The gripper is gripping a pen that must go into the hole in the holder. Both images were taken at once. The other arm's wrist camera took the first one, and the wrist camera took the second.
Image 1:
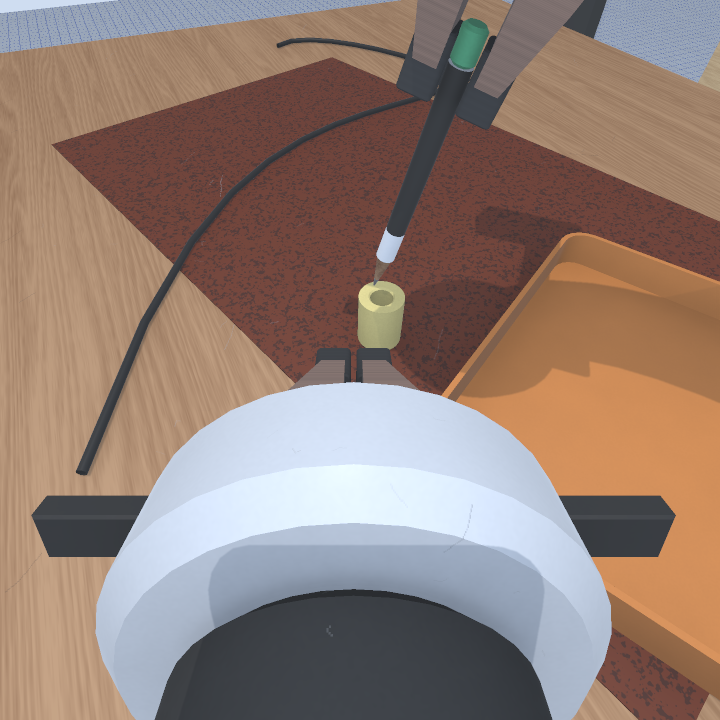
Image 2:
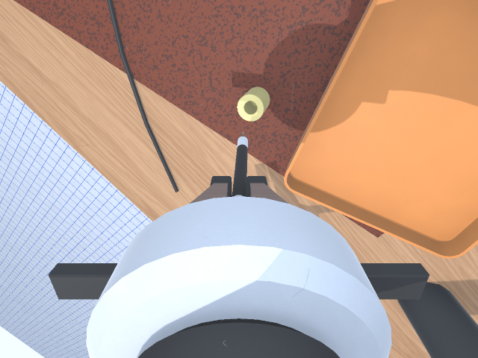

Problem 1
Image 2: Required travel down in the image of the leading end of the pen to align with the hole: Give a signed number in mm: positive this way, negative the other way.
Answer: -13.1
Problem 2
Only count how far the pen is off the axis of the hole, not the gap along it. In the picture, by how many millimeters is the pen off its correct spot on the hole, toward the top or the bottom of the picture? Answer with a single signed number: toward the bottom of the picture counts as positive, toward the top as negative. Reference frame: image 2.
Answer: +13.1 mm
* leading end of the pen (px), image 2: [243, 131]
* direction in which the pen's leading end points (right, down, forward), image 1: [-0.23, 0.55, 0.80]
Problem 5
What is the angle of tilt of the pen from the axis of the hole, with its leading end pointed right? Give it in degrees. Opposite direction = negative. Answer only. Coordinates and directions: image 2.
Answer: -14
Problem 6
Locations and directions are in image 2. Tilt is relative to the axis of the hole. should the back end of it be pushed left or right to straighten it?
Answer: left
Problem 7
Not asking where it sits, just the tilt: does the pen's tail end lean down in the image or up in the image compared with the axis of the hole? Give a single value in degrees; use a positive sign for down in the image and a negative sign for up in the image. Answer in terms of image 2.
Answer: 1
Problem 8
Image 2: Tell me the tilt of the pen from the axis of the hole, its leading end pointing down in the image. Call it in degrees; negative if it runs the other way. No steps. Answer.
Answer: -1
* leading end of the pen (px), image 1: [374, 284]
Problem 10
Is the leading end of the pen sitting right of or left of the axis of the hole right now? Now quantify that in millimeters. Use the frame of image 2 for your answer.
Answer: 0.6 mm left
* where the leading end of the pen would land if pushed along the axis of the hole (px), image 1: [372, 315]
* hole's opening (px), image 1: [381, 296]
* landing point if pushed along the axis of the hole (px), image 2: [249, 124]
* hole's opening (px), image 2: [250, 108]
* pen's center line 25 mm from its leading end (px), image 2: [242, 146]
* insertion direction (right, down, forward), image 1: [-0.01, 0.64, 0.77]
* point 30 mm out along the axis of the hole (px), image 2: [239, 120]
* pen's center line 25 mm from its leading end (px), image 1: [391, 240]
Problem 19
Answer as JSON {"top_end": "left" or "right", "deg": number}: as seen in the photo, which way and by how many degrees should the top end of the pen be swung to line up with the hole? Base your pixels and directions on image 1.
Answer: {"top_end": "left", "deg": 13}
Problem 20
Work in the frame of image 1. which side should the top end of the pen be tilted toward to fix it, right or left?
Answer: left
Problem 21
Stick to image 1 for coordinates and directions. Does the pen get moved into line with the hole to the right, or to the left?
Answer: right
